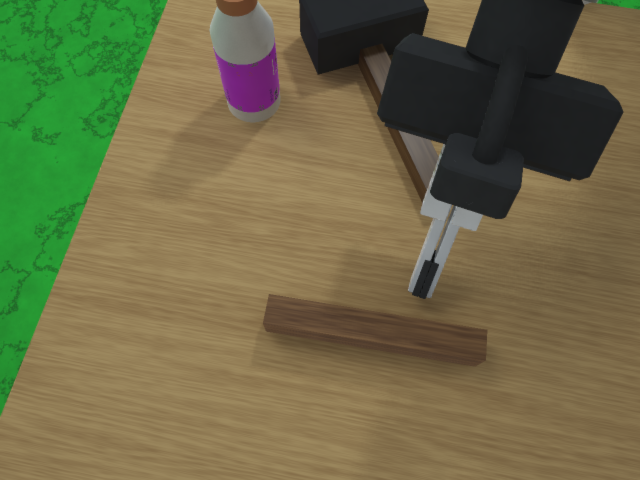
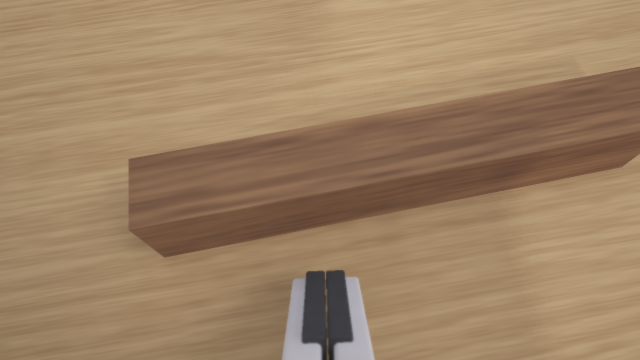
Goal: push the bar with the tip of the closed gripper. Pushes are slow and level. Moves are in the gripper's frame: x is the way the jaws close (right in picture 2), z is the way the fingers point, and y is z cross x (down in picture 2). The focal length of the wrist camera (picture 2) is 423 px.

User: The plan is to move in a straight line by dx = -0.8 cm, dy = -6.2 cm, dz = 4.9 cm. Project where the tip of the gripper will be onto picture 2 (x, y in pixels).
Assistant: (298, 82)

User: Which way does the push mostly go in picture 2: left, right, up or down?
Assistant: up

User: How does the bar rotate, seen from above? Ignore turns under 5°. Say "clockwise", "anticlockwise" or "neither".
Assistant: clockwise

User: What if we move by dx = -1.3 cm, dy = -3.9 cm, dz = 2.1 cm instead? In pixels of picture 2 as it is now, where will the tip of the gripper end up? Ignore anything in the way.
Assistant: (281, 158)

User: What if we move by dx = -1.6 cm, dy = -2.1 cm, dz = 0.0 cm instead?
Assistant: (265, 235)
